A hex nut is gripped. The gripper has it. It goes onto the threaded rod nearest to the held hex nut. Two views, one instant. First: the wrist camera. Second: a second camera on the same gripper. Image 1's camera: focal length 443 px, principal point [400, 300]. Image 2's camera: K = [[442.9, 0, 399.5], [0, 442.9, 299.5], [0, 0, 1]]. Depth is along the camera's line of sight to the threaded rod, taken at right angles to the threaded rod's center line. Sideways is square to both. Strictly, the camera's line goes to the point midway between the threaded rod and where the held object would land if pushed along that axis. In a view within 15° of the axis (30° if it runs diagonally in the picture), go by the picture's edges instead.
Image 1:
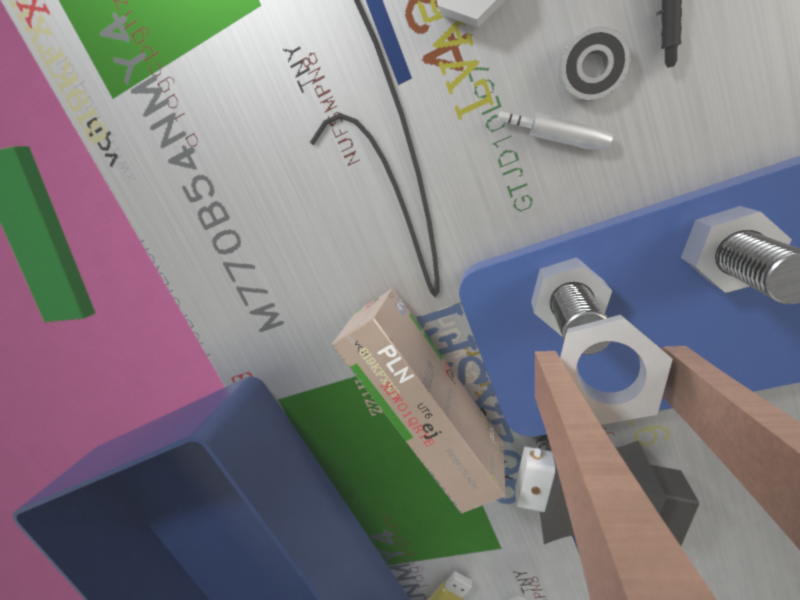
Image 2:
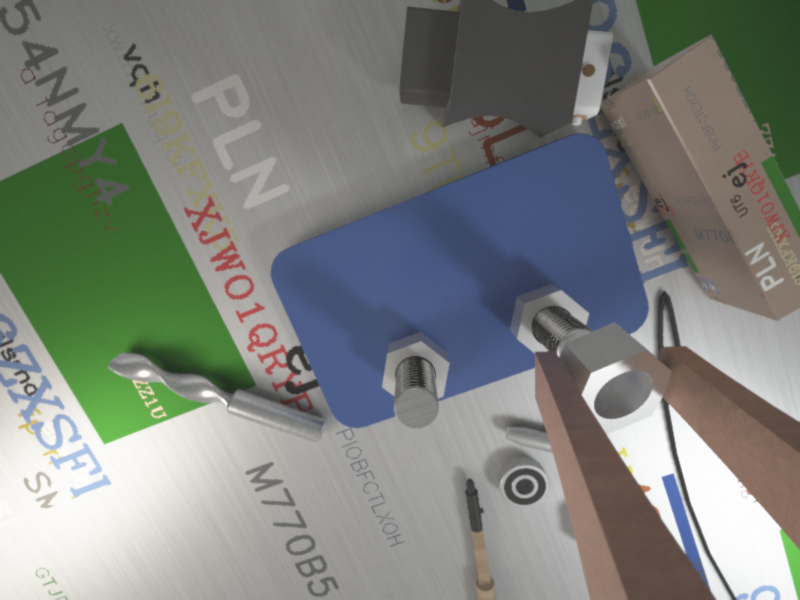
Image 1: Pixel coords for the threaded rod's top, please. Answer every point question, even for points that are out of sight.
[588, 334]
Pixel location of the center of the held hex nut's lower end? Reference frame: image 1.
[607, 364]
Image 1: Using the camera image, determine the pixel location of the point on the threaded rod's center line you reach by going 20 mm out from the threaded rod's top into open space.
[602, 363]
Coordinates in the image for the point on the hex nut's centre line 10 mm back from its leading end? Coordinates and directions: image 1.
[609, 370]
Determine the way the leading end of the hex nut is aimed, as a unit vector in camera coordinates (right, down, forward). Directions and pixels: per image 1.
[0.38, -0.04, 0.92]
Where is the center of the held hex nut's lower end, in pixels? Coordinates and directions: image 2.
[594, 364]
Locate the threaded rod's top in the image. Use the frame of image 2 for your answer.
[581, 351]
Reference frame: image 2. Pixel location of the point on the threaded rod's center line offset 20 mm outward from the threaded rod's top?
[607, 374]
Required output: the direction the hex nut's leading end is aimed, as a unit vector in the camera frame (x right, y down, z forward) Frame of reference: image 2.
[-0.18, -0.49, 0.85]
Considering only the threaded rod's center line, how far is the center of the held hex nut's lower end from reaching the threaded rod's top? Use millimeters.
17 mm
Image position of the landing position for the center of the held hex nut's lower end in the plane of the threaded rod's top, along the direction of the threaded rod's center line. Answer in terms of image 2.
[574, 346]
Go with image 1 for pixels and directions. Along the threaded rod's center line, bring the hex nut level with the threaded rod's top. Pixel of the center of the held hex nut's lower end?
[595, 339]
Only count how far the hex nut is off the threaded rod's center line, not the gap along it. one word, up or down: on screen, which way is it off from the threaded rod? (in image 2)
up
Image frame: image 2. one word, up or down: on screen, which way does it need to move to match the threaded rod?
down
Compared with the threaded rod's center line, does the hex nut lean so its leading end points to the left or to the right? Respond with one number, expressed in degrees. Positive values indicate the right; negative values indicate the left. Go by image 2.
-12
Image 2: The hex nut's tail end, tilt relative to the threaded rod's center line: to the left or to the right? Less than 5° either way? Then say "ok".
right
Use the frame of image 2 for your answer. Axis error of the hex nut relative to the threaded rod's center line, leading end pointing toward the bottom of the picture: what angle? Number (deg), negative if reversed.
-17
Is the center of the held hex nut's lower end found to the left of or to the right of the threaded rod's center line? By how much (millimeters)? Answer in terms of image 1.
right, 1 mm
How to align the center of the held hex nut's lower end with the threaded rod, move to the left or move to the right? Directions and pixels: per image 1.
left
